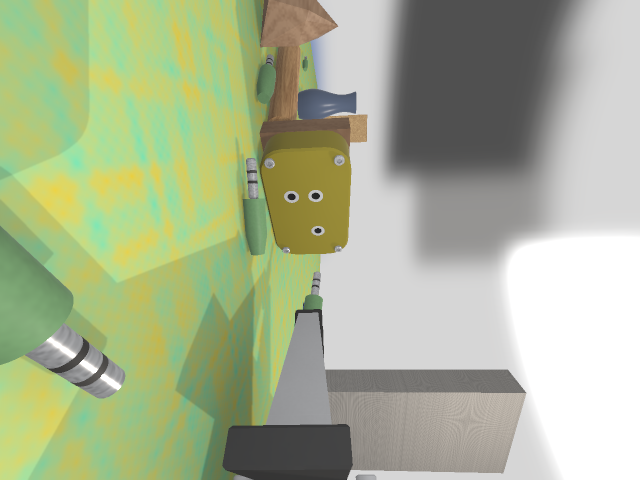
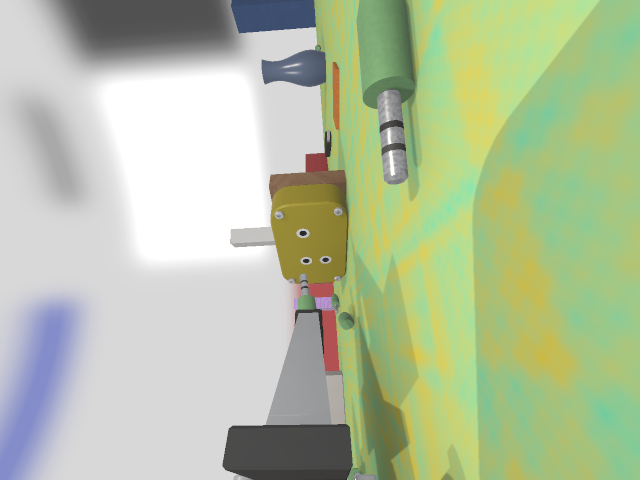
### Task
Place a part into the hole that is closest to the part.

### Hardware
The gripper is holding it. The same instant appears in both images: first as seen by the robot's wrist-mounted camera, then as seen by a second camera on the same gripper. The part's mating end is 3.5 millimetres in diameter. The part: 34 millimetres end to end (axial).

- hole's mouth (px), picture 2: (303, 233)

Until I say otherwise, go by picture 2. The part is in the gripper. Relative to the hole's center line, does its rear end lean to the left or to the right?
right
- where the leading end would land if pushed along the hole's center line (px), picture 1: (317, 230)
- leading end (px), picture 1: (317, 273)
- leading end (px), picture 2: (303, 275)
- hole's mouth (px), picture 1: (317, 230)
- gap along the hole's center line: 28.3 mm
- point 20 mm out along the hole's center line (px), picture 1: (317, 259)
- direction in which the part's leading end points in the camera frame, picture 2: [-0.12, -0.70, 0.70]
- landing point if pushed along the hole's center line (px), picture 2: (303, 233)

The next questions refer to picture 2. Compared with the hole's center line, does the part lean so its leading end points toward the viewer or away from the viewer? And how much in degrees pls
away, 2°
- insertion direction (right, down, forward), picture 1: [0.02, -0.73, 0.68]
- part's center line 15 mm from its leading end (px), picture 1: (313, 301)
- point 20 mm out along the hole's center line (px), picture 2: (303, 261)
